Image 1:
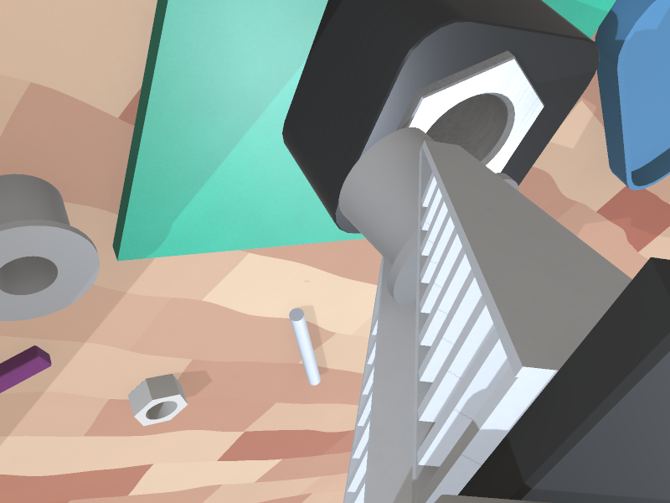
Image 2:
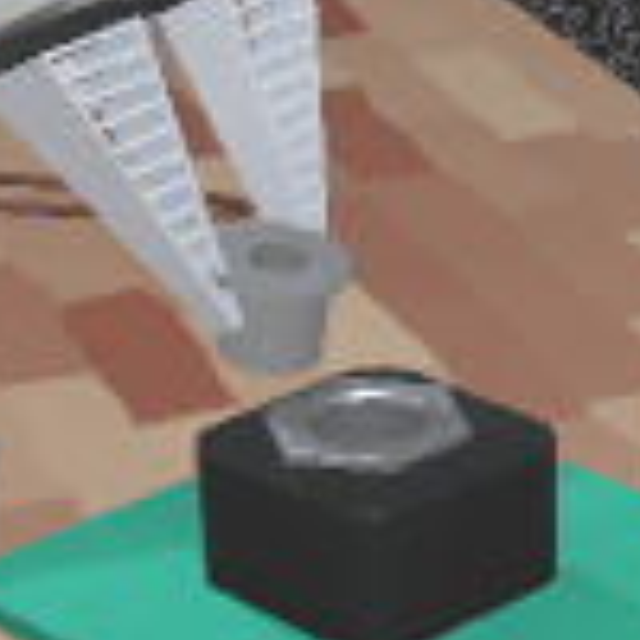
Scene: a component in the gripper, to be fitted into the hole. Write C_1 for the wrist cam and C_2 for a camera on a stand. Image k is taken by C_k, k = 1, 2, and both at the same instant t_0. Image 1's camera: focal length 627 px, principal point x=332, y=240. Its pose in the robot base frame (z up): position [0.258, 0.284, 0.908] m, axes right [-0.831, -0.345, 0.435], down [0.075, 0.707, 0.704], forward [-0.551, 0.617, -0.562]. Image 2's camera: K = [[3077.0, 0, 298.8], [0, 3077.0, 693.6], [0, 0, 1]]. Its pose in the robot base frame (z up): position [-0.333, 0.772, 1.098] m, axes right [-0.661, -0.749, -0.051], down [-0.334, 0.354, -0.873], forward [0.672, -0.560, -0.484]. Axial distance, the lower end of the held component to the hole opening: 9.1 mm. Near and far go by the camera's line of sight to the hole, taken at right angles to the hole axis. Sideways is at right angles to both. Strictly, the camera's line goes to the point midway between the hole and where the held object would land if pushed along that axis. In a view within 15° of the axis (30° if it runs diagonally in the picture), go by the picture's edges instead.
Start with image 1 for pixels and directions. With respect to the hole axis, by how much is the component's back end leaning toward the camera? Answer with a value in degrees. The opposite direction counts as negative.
-9

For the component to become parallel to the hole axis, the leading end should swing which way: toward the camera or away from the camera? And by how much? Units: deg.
away, 9°

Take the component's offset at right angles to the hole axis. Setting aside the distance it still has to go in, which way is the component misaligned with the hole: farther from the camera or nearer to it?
Nearer

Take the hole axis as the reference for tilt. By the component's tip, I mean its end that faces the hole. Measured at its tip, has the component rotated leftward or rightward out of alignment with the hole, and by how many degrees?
Leftward, 8°
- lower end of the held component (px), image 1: x=384, y=174
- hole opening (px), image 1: x=464, y=142
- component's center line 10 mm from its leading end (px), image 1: x=414, y=203
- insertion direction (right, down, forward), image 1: [-0.44, -0.70, 0.56]
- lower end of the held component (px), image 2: x=268, y=347
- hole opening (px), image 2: x=366, y=417
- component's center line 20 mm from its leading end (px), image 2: x=277, y=270
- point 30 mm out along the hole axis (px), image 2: x=360, y=291
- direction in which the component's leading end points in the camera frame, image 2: [-0.10, 0.79, 0.60]
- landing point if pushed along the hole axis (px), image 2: x=271, y=384
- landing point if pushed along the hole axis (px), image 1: x=364, y=148

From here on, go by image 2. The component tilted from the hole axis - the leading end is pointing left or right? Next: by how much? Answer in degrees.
left, 8°

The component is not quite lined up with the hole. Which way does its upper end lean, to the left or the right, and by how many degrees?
To the right, 8°
